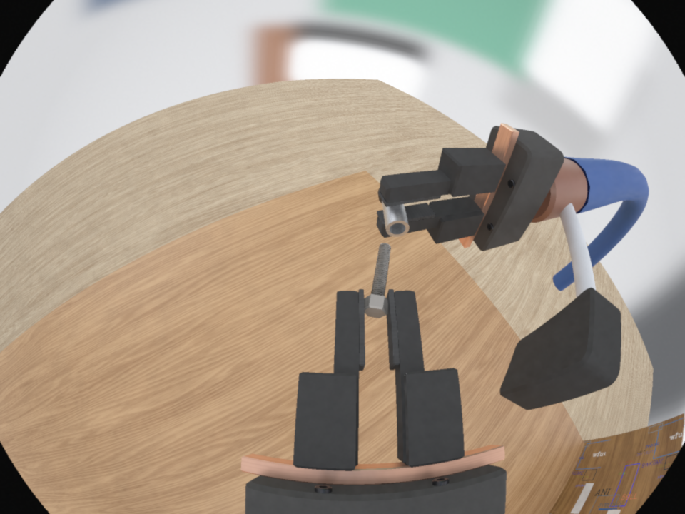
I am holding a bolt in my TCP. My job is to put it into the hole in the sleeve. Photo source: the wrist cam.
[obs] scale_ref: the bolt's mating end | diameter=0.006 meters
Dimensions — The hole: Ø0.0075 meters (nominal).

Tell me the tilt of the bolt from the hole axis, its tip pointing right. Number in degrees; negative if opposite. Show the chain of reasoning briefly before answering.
Tip at [385, 246]
30 mm back along its center line: [376, 300]
If it were straight, that would be at [390, 302]
The difference has a component of 13.2 px left
At about 2.41 px/mm, that's 13.2 / 2.41 = 5.5 mm
Its tail end leans asin(5.5 / 30) = 11° that way, so its tip points right
So: +11
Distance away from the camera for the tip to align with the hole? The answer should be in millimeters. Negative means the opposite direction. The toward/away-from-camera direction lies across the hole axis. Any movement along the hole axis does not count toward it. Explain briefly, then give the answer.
Tip at [385, 246], hole at [397, 229]
Gap along the axis ≈ 1.2 mm
Pushed straight in, it lands at [384, 245]
Its miss has a component of 14.1 px away from the camera
Scale that way ≈ 1.41 px/mm
Offset = 14.1 / 1.41 = 10.0 mm
So: -10.0
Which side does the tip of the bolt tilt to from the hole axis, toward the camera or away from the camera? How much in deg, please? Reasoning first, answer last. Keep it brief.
Tip at [385, 246]
30 mm back along its center line: [376, 300]
If it were straight, that would be at [390, 302]
The difference has a component of 2.5 px toward the camera
At about 1.11 px/mm, that's 2.5 / 1.11 = 2.3 mm
Its tail end leans asin(2.3 / 30) = 4° that way, so its tip points away from the camera
So: 4° away
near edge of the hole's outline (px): [396, 223]
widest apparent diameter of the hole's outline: 16 px
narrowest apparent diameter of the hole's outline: 11 px
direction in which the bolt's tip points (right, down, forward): [0.22, -0.76, 0.61]
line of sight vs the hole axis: 46°
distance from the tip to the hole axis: 12.2 mm
